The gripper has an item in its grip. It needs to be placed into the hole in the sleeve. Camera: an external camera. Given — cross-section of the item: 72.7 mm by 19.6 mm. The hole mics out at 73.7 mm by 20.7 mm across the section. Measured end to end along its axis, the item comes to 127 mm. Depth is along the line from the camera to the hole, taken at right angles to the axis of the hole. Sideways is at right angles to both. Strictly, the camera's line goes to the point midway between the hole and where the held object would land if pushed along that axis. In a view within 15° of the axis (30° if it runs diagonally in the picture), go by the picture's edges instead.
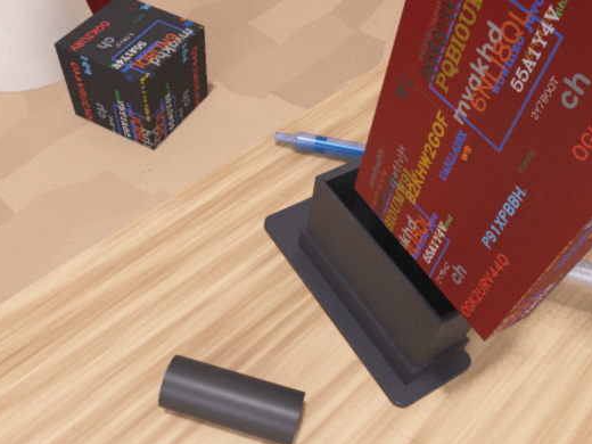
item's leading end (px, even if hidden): [434, 249]
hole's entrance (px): [400, 230]
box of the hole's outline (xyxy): [325, 161, 485, 314]
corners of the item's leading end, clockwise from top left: [356, 190], [393, 174], [523, 317], [483, 340]
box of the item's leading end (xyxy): [356, 174, 523, 340]
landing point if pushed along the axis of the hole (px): [424, 267]

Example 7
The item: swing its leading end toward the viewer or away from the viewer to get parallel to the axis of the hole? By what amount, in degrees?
0 degrees

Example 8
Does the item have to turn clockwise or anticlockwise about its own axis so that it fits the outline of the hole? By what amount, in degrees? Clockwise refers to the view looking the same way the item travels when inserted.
anticlockwise, 1 degree

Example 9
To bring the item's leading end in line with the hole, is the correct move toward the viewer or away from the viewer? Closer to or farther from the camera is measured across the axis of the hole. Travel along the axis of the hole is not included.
away
